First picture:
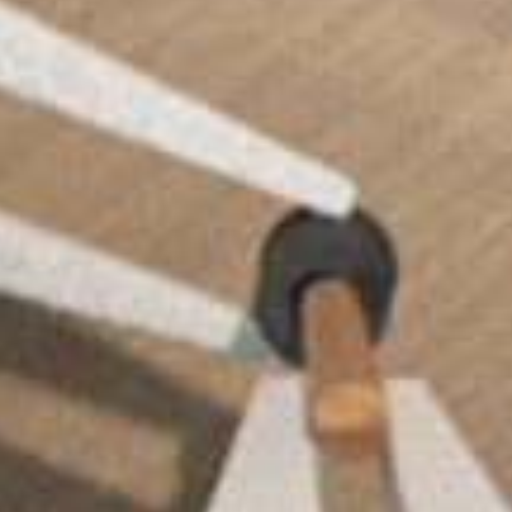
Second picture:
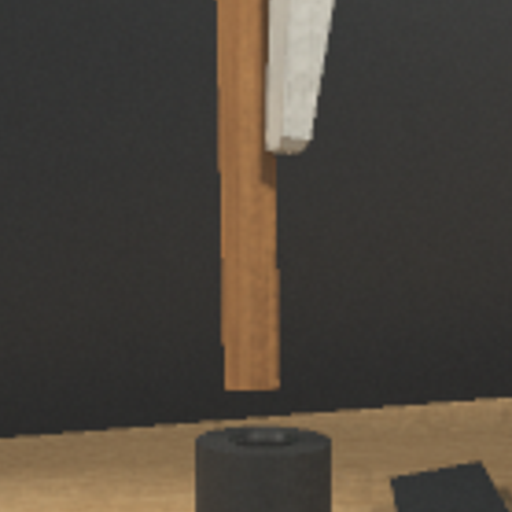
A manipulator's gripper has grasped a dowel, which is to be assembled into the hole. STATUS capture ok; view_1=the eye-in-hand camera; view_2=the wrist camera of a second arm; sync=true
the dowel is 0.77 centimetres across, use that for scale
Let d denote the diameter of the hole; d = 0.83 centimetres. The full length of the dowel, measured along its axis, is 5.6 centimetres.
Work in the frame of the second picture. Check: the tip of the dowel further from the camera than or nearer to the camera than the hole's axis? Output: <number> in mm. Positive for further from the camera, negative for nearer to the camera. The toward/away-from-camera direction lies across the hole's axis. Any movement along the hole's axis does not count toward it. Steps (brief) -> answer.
Tip at (251, 387), hole at (263, 439)
Gap along the axis ≈ 7.4 mm
Pushed straight in, it lands at (251, 438)
Its miss has a component of 1.3 px further from the camera
Scale that way ≈ 1.53 px/mm
Offset = 1.3 / 1.53 = 0.8 mm
So: 0.8

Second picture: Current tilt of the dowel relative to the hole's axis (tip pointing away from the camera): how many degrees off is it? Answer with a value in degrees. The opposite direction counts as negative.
-4
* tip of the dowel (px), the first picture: (330, 306)
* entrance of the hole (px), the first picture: (321, 305)
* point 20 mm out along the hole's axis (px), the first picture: (315, 336)
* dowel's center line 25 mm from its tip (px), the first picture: (338, 349)
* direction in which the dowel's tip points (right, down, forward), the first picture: [-0.01, -0.07, 1.00]
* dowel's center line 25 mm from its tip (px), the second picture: (248, 210)
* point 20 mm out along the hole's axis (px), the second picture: (264, 299)
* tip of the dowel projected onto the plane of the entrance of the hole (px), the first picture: (331, 296)

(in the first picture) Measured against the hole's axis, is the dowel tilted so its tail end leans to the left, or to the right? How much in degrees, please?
right, 4°

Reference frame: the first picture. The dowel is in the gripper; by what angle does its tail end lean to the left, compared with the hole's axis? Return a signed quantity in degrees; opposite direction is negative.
-4
